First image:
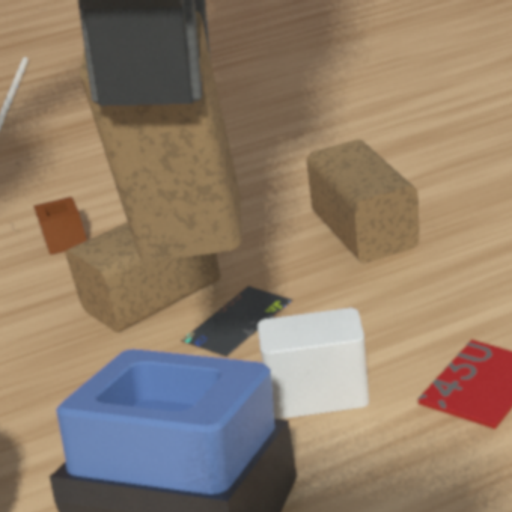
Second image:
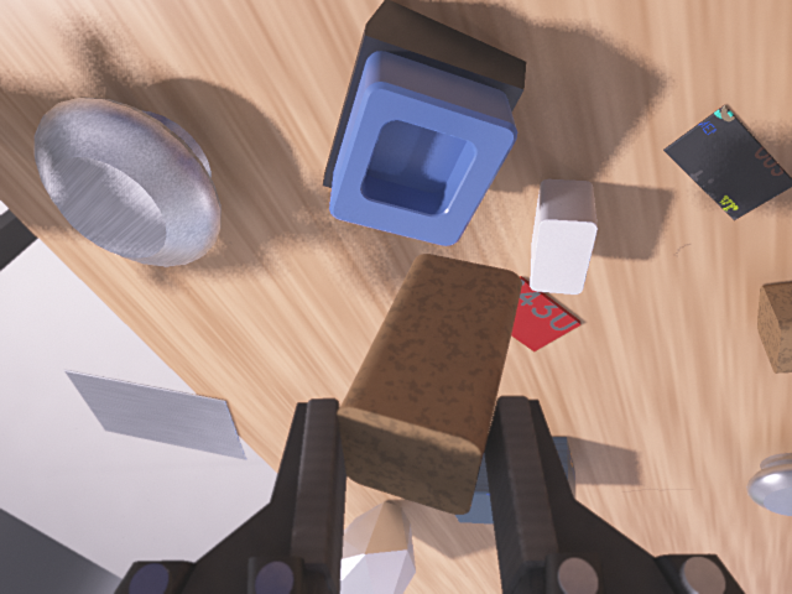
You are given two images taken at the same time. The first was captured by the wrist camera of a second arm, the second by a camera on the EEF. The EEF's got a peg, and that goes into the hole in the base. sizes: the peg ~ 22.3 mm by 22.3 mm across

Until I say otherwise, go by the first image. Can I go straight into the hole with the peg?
No. Tilt the peg's tail end 9° to the right and 18° away from the viewer, pivoting on its leading end. Twist it 19° clockwise, as seen from its tail end. Move the peg 10.7 mm to the left and 7.5 mm toward the viewer. Then guide it straight in.

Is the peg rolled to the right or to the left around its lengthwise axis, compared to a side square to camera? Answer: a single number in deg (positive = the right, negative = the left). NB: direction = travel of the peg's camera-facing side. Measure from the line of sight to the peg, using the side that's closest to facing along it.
-10
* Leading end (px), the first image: [190, 224]
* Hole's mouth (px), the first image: [159, 385]
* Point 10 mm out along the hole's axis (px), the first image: [154, 343]
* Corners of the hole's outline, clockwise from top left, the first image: [90, 400], [136, 360], [225, 370], [185, 411]
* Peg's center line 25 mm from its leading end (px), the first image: [161, 118]
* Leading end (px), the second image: [462, 303]
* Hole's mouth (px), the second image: [416, 172]
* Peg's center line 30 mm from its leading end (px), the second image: [423, 415]
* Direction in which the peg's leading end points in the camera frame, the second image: [0.32, -0.63, 0.71]
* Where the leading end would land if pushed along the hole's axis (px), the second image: [450, 203]
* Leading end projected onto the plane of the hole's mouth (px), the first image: [204, 368]
